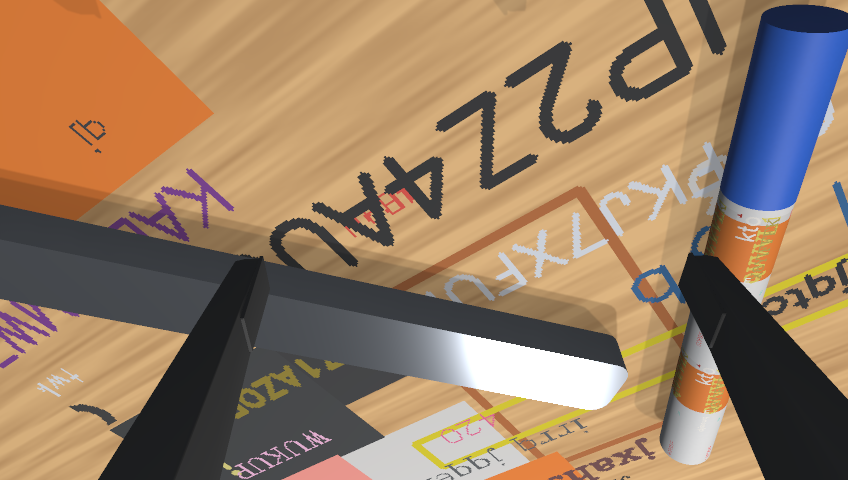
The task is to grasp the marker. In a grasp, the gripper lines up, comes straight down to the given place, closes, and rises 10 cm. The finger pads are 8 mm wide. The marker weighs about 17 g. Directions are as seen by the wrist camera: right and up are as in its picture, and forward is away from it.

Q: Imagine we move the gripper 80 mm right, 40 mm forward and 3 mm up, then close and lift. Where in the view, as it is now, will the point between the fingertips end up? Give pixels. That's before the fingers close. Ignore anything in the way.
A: (773, 251)

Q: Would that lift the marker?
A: Yes.

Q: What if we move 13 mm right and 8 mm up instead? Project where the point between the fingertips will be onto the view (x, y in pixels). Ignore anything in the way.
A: (543, 226)

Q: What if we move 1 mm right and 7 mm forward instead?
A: (479, 269)
